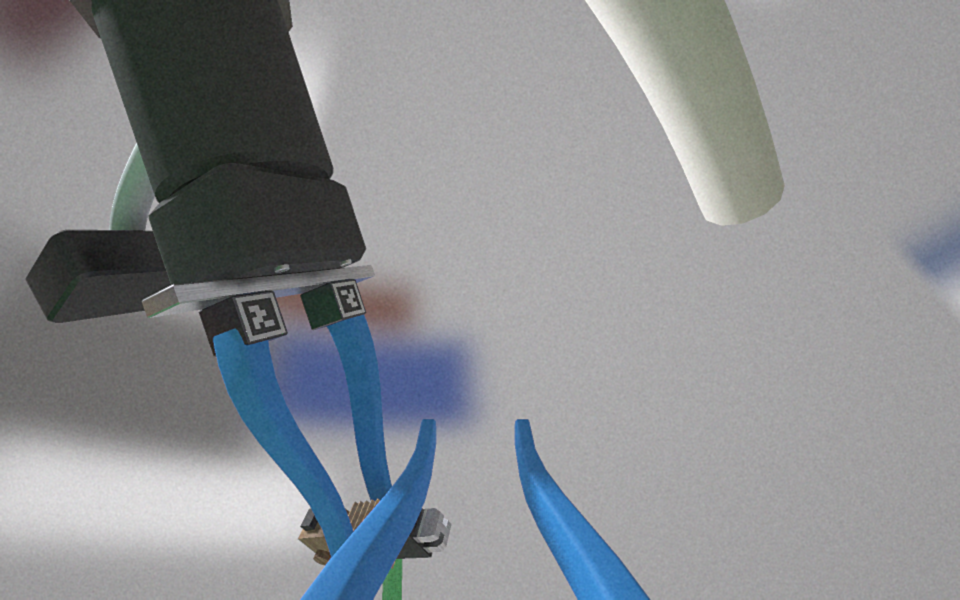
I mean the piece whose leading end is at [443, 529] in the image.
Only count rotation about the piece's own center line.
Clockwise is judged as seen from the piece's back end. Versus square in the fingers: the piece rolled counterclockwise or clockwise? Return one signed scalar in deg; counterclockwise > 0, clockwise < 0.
-29.0
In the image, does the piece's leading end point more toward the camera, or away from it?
Toward
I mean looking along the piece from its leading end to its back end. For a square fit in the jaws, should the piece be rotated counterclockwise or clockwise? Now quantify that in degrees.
Clockwise, 29.0°
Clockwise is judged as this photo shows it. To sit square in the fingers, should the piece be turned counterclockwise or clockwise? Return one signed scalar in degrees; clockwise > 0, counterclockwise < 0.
+29.0
